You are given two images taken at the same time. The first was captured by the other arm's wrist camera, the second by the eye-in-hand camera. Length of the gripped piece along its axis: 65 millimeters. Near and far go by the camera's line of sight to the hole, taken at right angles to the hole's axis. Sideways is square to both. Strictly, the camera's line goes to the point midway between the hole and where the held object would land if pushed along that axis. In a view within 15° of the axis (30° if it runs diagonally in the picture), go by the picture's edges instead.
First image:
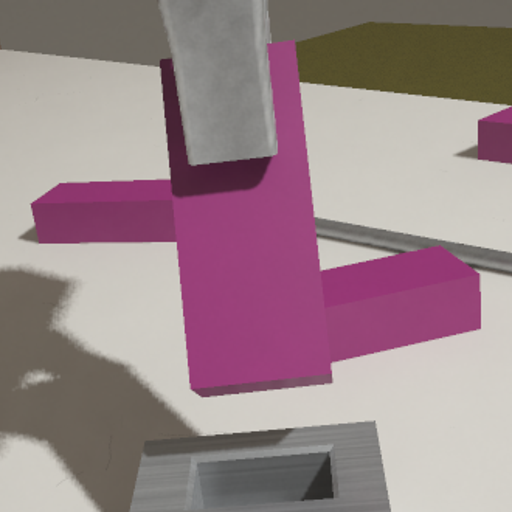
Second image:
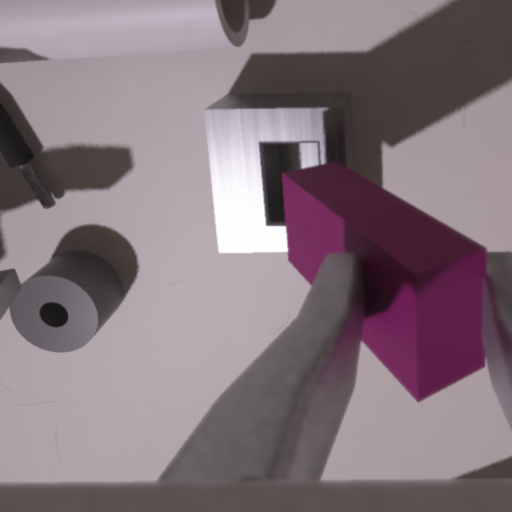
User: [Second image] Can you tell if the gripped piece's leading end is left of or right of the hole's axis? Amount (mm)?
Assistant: 9 mm right
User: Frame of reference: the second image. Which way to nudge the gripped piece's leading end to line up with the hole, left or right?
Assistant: left
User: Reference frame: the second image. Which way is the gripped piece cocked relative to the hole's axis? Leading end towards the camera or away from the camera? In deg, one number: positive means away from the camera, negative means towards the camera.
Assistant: 18
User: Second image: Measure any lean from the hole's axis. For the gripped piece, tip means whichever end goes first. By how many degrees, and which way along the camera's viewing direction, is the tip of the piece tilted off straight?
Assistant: 18° away from the camera
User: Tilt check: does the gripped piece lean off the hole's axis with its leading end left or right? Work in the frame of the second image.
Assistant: left
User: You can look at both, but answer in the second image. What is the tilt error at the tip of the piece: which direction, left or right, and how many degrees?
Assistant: Left, 29°
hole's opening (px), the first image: (261,476)
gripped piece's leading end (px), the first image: (264,386)
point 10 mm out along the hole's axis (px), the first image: (255,431)
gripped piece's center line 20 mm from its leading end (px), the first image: (253,284)
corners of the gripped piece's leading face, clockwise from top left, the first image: (190,389), (332,373), (333,383), (202,397)
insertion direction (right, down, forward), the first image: [0.13, 0.89, 0.45]
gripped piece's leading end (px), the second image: (312,210)
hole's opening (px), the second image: (292,184)
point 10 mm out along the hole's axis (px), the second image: (284,197)
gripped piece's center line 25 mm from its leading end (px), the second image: (353,243)
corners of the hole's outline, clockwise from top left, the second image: (262,144), (316,143), (321,223), (268,223)
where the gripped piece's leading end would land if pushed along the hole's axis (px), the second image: (320,190)
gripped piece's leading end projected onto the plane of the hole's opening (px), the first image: (272,451)
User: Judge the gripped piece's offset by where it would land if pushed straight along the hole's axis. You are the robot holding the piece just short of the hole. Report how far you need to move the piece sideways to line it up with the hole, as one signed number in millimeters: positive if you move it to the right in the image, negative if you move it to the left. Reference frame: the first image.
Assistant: -3 mm
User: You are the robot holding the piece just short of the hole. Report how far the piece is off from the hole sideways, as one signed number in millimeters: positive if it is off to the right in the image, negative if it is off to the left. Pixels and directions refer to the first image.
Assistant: +3 mm
